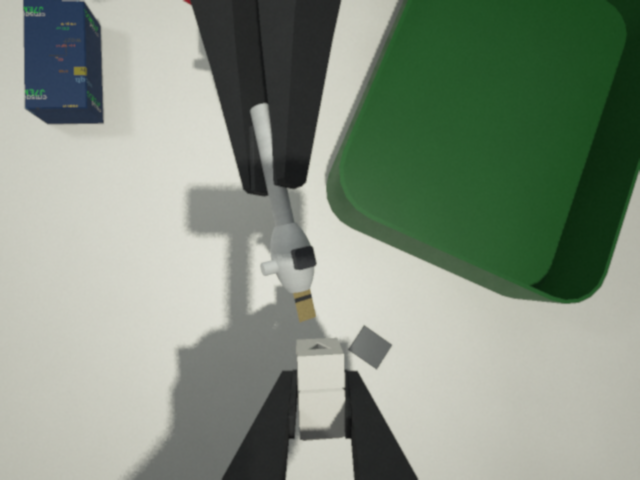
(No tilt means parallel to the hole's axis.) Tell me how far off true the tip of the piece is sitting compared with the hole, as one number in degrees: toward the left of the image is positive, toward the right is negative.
-11°

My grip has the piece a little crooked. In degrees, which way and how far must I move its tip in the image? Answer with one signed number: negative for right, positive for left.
11°

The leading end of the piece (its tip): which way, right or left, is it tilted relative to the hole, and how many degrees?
Right, 11°

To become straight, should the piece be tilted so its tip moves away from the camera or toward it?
It should be tilted so its tip moves away from the camera.

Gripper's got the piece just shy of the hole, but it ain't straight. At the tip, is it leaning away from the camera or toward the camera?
Toward

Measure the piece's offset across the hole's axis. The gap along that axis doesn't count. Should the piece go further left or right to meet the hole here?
right
